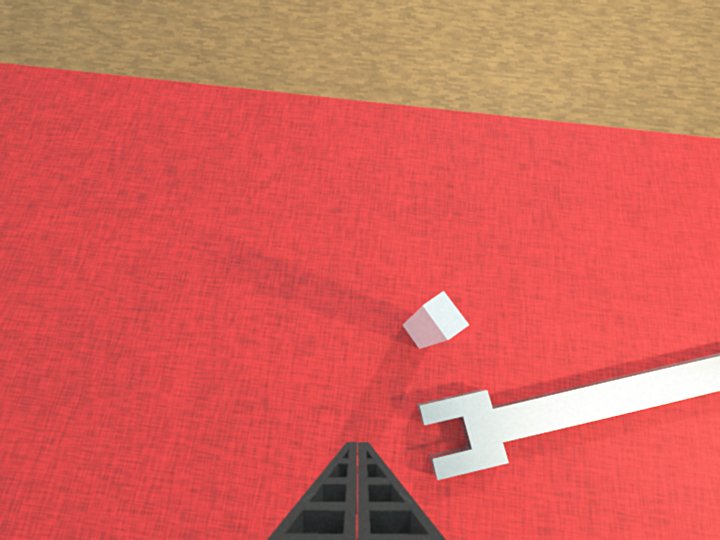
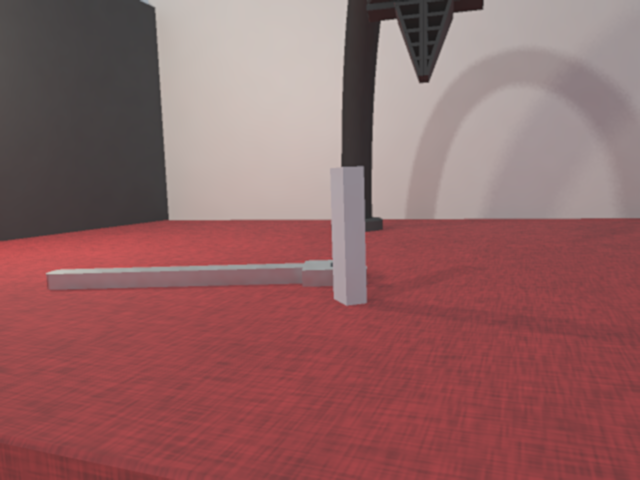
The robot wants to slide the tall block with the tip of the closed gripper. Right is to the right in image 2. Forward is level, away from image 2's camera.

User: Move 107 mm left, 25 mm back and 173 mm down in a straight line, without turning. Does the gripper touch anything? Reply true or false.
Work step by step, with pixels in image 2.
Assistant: Path of the gripper's tip: (423, 79) to (292, 309)
Height above the table: 162 mm to -11 mm
After 190 mm, a finger hits the table at (308, 293).
Answer: true
